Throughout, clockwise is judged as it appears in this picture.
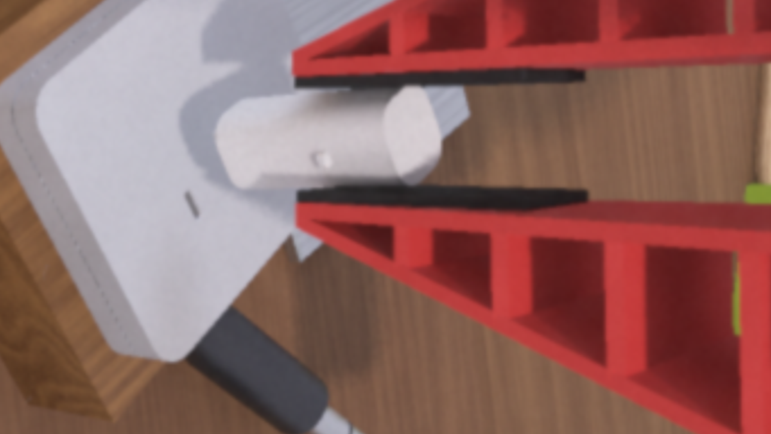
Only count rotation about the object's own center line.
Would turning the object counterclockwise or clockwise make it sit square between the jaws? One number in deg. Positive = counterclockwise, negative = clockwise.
-27
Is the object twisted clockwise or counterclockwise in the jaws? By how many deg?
27° counterclockwise
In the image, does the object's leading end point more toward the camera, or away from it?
Away
